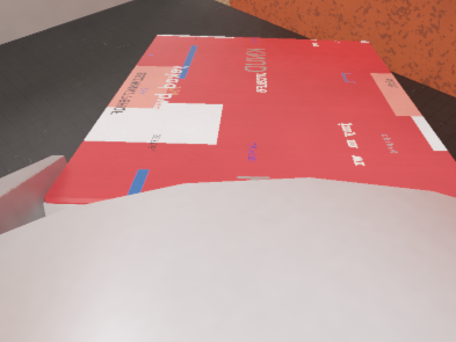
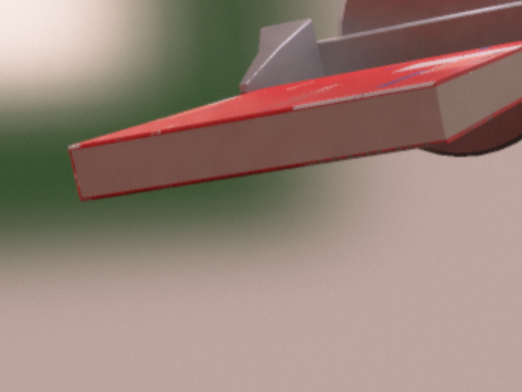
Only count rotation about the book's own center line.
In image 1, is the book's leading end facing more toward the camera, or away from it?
away
